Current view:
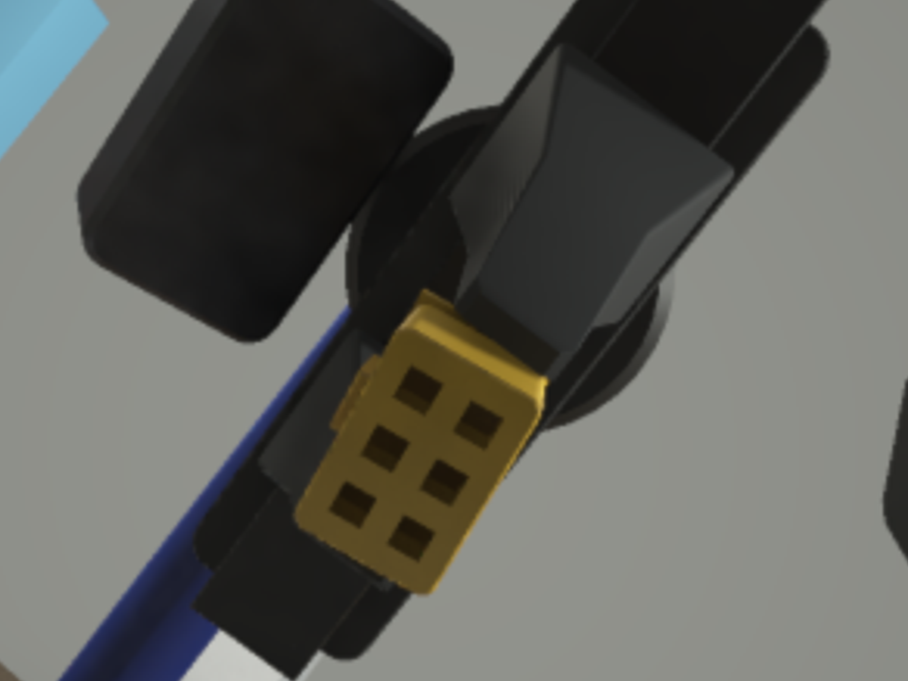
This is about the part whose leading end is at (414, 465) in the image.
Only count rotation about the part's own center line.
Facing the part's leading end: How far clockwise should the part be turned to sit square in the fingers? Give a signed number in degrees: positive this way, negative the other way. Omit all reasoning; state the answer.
7
